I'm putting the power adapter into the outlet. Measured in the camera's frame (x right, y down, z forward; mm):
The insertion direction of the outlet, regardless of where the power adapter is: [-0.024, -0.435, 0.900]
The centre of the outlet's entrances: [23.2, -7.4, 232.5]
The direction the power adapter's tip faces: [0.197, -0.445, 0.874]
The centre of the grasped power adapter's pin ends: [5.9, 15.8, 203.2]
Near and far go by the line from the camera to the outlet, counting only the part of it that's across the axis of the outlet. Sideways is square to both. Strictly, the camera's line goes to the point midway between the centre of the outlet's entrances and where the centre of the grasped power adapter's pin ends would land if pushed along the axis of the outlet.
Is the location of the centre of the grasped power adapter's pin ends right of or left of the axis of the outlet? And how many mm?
Left, 19.4 mm

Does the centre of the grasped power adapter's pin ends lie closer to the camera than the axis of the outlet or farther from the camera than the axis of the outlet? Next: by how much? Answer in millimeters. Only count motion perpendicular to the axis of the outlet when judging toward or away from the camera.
Farther, 4.5 mm

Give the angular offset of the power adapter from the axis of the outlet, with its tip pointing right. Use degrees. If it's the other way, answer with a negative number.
13
